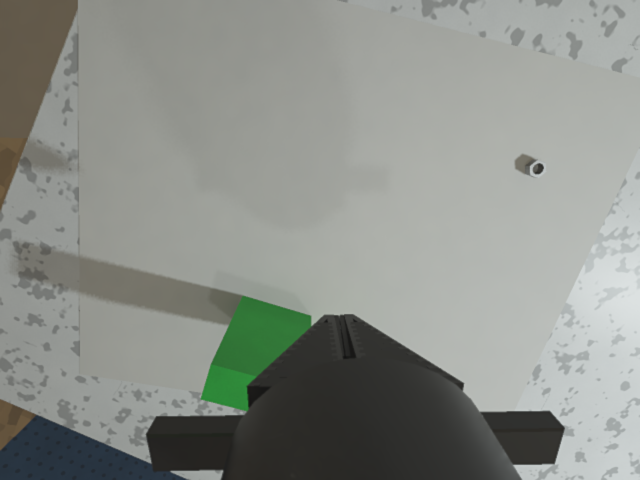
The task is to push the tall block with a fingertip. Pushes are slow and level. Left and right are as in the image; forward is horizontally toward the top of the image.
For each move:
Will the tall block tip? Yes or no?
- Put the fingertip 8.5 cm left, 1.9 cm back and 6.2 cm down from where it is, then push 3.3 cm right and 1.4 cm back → No
